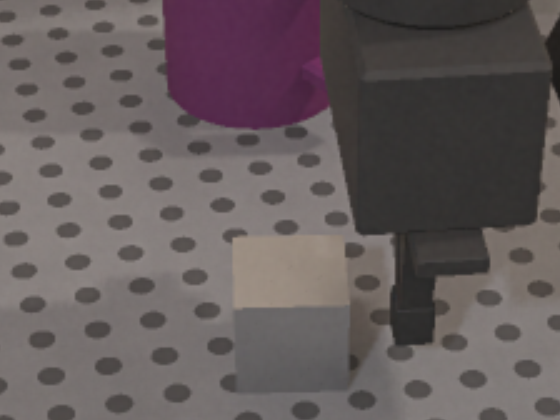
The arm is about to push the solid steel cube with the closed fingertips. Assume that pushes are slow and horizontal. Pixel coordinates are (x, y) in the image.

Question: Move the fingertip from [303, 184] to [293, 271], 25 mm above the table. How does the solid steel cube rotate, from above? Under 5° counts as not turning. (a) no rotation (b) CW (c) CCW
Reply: a
